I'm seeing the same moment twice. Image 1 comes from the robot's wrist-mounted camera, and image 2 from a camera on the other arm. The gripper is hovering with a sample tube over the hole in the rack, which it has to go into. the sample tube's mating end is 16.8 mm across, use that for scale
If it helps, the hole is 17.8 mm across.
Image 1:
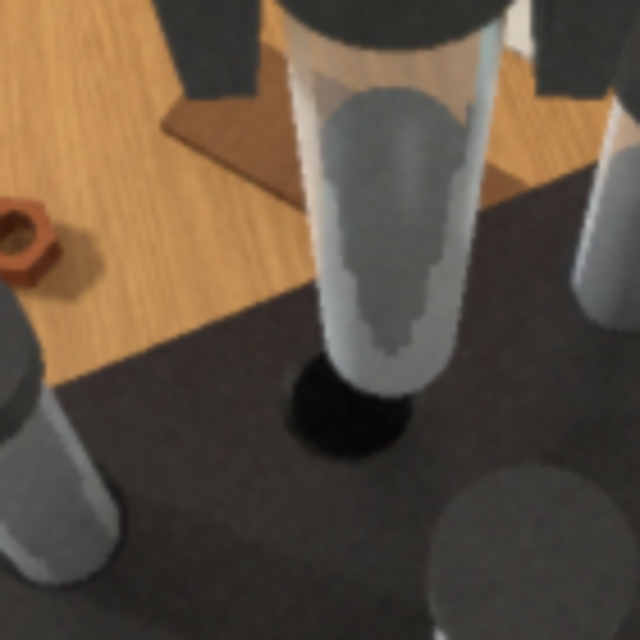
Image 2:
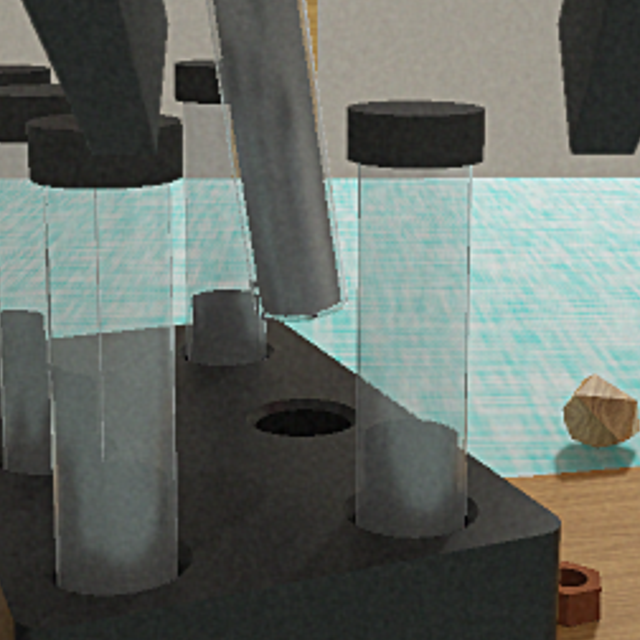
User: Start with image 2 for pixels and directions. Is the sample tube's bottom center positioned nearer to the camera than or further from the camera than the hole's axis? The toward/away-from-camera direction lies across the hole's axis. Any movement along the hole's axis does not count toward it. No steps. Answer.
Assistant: nearer
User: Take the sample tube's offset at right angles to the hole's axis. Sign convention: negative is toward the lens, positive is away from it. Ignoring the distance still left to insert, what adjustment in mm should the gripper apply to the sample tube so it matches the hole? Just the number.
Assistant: 6
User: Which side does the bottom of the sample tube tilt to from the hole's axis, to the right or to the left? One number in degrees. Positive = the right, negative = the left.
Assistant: 8.3
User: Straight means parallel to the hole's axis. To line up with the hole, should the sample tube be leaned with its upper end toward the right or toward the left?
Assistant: Its upper end should be leaned toward the right.
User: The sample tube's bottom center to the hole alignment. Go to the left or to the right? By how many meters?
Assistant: 0.000 m
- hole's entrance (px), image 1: (352, 396)
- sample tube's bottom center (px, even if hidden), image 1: (390, 334)
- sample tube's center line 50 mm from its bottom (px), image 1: (392, 201)
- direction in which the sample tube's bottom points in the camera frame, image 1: [-0.01, 0.38, 0.92]
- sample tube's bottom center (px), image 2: (302, 310)
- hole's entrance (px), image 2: (303, 416)
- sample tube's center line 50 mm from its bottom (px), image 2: (260, 30)
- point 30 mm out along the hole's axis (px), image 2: (302, 258)
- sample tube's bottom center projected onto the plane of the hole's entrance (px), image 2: (302, 427)
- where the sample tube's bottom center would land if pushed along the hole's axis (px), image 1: (391, 395)
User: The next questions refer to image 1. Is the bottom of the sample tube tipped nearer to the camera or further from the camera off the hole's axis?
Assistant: further
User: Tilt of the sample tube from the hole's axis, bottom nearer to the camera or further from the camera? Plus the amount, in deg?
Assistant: further, 8.3°
